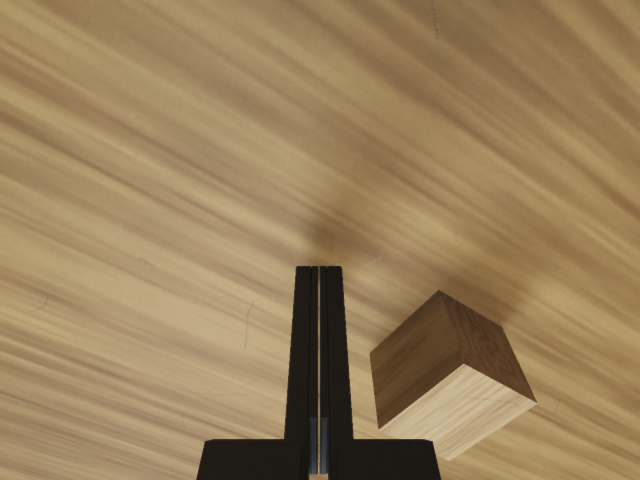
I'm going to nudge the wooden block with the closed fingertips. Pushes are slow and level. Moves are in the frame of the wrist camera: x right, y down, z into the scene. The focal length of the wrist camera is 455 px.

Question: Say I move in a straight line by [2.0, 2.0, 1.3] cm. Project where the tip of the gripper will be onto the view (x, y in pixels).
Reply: [394, 361]

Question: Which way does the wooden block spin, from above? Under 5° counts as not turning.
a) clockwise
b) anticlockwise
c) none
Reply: b
